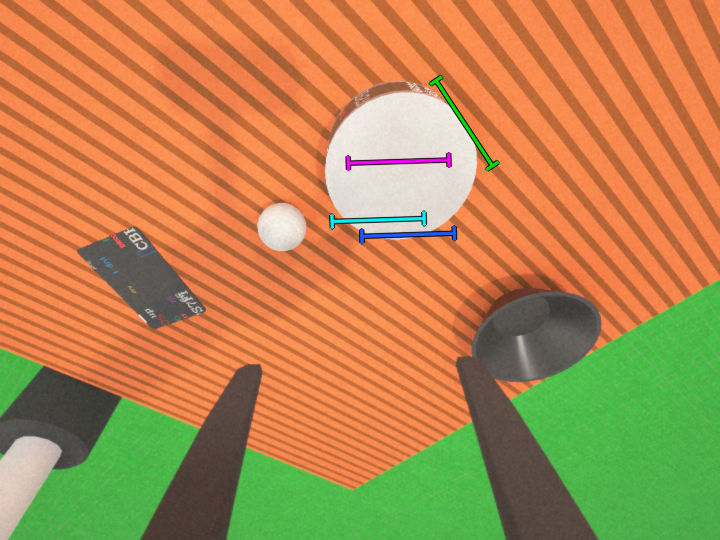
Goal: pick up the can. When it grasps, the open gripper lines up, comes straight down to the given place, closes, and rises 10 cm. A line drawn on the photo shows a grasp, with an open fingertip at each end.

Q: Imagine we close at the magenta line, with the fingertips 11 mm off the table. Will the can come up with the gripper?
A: No.
